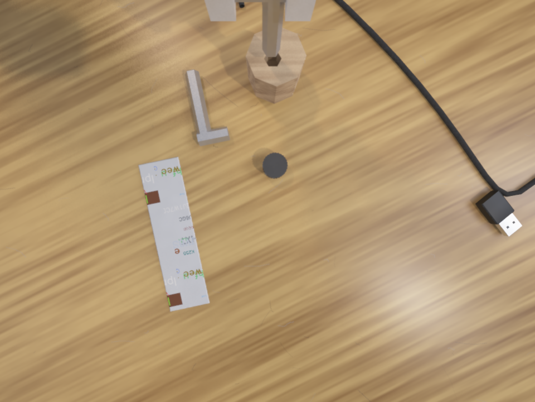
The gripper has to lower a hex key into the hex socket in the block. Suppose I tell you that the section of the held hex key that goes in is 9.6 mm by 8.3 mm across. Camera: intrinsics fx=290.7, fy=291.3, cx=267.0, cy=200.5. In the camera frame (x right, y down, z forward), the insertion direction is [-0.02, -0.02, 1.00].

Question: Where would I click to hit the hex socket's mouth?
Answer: (272, 58)
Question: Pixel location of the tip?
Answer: (271, 50)
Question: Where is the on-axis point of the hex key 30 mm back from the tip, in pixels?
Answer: (272, 13)
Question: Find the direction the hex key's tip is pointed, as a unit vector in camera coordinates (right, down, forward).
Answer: [-0.01, 0.03, 1.00]
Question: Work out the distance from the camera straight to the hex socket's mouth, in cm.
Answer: 18.8 cm
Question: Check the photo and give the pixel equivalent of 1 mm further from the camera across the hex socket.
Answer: 1.7
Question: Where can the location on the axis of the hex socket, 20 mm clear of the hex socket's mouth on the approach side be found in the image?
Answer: (274, 40)
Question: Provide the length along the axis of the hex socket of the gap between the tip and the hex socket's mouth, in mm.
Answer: 10.1 mm
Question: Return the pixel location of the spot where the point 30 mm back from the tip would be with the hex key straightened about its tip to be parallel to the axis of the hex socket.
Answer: (273, 16)
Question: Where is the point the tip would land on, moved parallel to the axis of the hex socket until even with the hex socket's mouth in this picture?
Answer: (270, 58)
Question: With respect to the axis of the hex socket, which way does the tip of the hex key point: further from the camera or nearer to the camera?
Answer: Nearer
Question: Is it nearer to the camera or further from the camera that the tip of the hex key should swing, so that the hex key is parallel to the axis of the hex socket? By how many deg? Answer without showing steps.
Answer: Further, 3°
